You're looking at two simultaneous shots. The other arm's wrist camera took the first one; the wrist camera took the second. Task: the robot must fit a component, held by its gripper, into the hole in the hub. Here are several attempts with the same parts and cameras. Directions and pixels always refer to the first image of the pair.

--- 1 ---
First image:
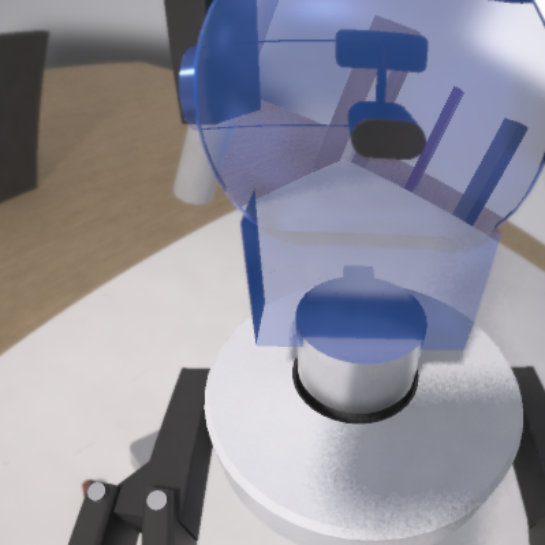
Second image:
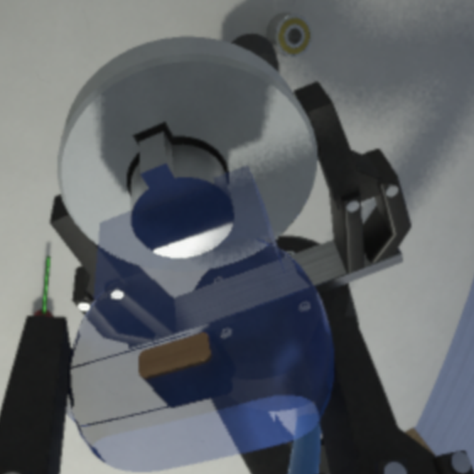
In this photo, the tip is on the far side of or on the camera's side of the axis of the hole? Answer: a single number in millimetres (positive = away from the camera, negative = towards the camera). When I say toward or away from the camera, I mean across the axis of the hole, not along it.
-0.1
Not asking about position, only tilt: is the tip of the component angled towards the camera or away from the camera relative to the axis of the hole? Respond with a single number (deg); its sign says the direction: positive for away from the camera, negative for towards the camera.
0
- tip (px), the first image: (356, 368)
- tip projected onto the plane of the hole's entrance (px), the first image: (356, 371)

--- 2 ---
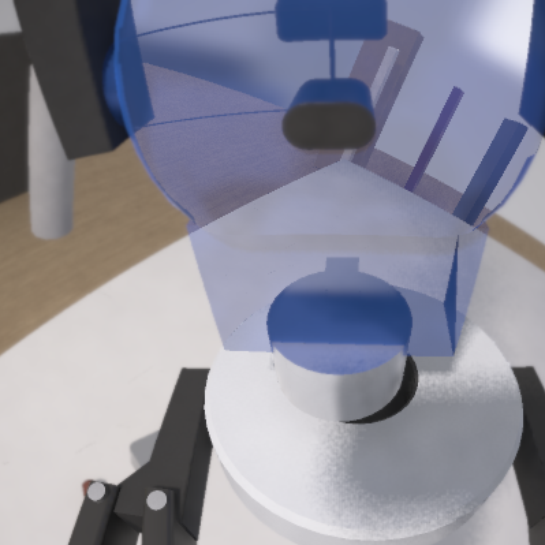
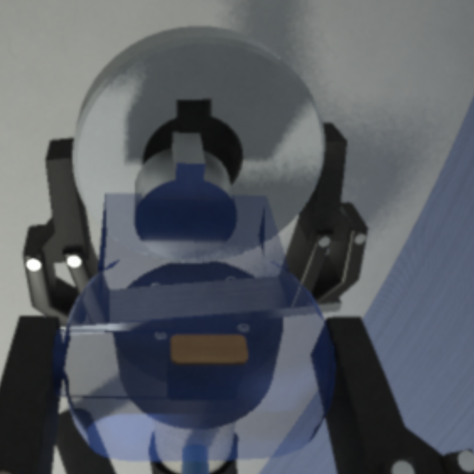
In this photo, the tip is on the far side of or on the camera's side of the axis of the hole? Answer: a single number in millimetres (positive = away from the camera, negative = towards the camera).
-5.5
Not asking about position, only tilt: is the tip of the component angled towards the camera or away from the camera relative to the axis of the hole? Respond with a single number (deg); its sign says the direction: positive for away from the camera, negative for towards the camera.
4
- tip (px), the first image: (340, 369)
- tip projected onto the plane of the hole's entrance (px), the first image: (339, 386)
